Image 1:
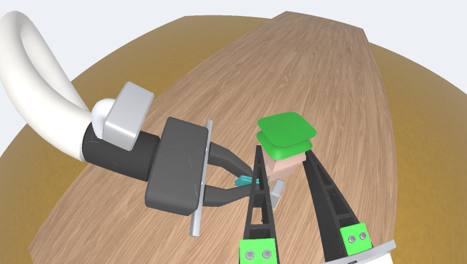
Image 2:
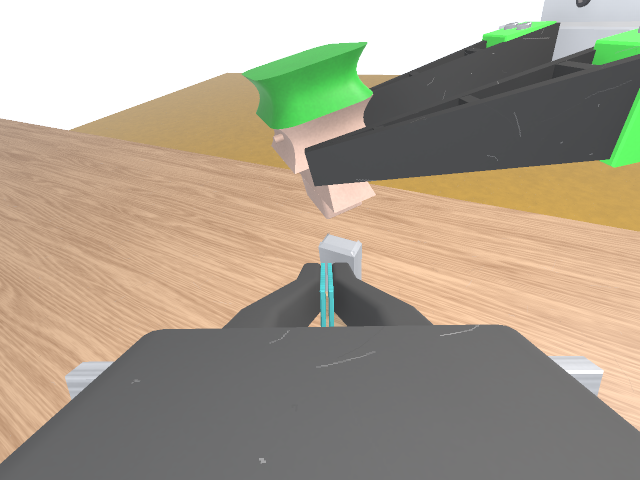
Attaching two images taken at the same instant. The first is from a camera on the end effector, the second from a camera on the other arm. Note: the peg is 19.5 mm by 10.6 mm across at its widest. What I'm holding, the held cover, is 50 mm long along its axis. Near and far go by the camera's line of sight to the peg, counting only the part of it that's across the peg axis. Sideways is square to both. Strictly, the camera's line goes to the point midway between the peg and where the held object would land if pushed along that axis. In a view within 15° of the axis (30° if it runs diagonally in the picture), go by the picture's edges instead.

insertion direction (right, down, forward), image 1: [0.07, 0.67, 0.74]
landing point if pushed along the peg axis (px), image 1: (273, 185)
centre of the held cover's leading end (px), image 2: (332, 199)
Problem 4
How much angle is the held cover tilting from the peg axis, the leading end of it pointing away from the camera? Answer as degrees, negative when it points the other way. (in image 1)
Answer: -9
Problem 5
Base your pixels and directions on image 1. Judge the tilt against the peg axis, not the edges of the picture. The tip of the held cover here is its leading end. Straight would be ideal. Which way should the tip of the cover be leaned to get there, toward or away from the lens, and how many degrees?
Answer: Away from the lens, 9°
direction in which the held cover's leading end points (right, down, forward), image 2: [0.24, 0.74, 0.63]
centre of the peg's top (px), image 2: (339, 242)
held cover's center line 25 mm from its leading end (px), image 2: (318, 140)
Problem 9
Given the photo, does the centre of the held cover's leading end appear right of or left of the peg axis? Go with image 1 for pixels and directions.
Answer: left
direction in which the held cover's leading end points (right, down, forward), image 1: [0.02, 0.77, 0.64]
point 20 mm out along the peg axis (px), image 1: (281, 177)
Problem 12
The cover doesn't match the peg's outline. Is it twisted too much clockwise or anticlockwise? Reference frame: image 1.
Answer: clockwise
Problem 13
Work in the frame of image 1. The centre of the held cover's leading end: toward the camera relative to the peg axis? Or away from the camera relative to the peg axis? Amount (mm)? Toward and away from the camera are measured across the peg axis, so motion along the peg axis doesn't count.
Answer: 0.4 mm away
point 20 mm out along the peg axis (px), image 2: (338, 209)
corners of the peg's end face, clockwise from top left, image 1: (277, 177), (285, 181), (279, 196), (270, 192)
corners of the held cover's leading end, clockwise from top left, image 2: (306, 194), (337, 181), (363, 204), (327, 220)
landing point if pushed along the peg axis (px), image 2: (336, 248)
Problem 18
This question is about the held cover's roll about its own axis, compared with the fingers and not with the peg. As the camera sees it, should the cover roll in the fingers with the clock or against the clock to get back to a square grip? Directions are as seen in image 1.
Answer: with the clock
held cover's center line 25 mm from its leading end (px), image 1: (281, 151)
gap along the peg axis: 28.9 mm
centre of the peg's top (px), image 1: (278, 186)
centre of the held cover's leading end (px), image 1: (277, 171)
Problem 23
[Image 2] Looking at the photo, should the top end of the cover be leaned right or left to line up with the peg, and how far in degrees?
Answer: Right, 9°
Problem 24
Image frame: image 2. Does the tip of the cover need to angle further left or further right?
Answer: Further left
